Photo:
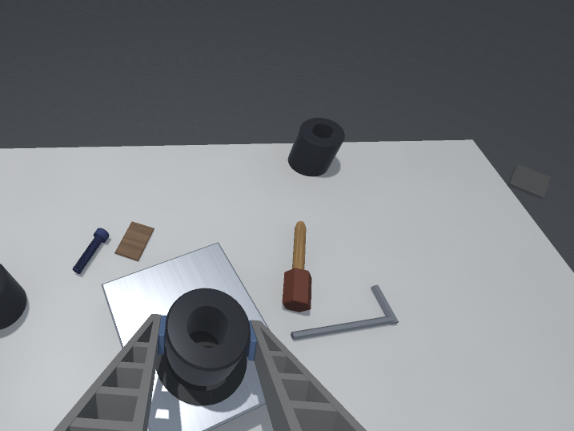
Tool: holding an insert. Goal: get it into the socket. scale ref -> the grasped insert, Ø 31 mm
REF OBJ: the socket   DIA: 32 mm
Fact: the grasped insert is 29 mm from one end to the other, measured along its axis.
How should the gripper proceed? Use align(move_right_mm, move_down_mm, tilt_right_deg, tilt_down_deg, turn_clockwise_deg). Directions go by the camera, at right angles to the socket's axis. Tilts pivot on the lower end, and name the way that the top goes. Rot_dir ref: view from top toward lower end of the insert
align(0.0, 0.1, 0, 0, 0)

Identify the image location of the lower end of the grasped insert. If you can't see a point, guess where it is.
(201, 348)

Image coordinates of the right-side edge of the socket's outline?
(234, 353)

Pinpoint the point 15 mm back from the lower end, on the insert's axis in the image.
(204, 337)

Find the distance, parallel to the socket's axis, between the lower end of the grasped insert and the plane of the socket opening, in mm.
Hard to tell when looking along the axis: probably 4 to 21 mm. A side view would help.

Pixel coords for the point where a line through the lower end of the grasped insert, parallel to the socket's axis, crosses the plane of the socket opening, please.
(200, 353)

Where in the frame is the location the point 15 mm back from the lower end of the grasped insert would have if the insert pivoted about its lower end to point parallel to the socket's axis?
(204, 337)

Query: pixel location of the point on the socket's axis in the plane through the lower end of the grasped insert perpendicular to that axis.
(201, 348)
